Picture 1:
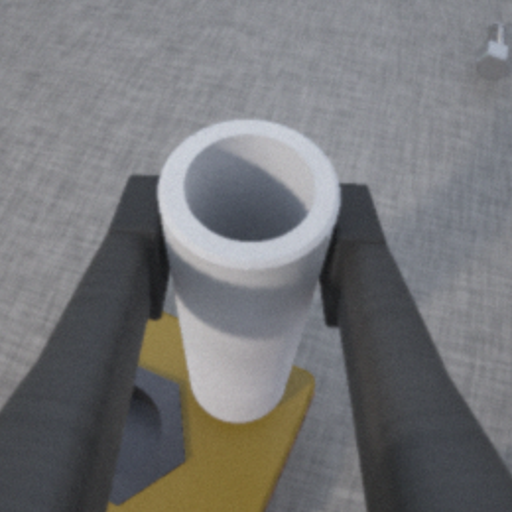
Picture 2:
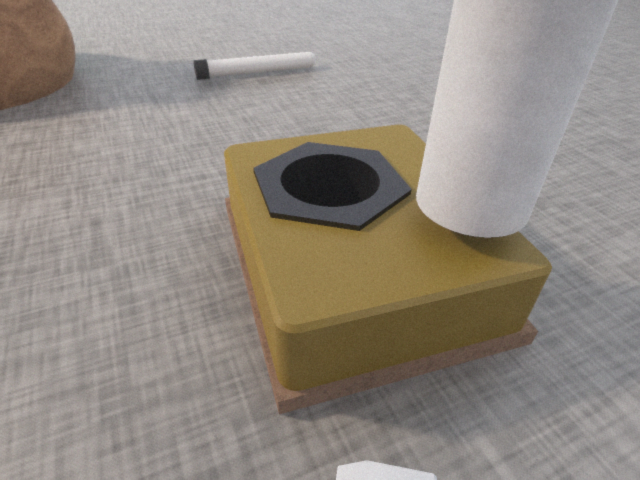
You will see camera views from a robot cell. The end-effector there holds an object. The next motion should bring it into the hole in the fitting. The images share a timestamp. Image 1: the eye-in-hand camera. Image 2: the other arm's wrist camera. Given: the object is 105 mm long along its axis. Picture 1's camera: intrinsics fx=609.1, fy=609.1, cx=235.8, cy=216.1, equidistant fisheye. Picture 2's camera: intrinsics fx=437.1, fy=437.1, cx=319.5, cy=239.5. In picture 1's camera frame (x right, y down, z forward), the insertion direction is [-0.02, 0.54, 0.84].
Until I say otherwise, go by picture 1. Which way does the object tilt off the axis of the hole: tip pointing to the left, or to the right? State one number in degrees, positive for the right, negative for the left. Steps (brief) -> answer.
Tip at [238, 376]
50 mm back along its center line: [242, 315]
If it were straight, that would be at [242, 315]
The difference has a component of 0.0 px to the left
At about 4.03 px/mm, that's 0.0 / 4.03 = 0.0 mm
Its rear end leans asin(0.0 / 50) = 0° that way
So: 0
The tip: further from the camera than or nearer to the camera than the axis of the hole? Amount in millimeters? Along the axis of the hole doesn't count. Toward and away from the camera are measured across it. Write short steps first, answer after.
Picture 1: tip at [238, 376], hole at [112, 426]
Picture 2: tip at [471, 202], hole at [330, 178]
Let g be the gap along the axis, d the offset away from picture 1's camera, and s the offset to the right in picture 1
s ≈ 43.5 mm
In picture 1 it looks -12.0 mm out along the axis: 0.28 g + 0.88 d - 0.37 s = -12.0
In picture 2 it looks -5.2 mm out along the axis: 0.85 g + 0.46 d - 0.25 s = -5.2
Solving: g = 5.0 mm, d = 3.1 mm
So: Further, 3.1 mm
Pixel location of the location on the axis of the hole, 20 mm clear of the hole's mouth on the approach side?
[100, 411]
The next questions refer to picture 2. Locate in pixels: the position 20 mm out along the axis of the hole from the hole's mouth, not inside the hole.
[332, 119]
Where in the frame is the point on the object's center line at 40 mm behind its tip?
[515, 54]
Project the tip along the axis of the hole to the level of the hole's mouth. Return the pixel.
[467, 216]
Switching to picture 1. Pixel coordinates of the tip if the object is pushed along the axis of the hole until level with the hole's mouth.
[238, 380]
